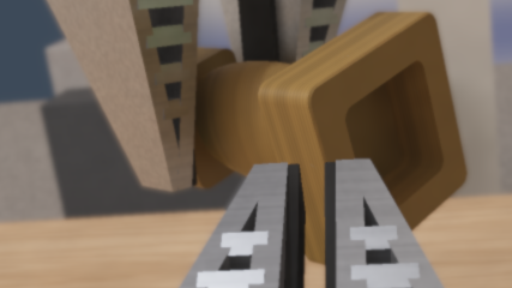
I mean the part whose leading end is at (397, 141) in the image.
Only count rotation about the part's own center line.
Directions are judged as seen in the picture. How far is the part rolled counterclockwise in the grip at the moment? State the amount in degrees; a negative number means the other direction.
17
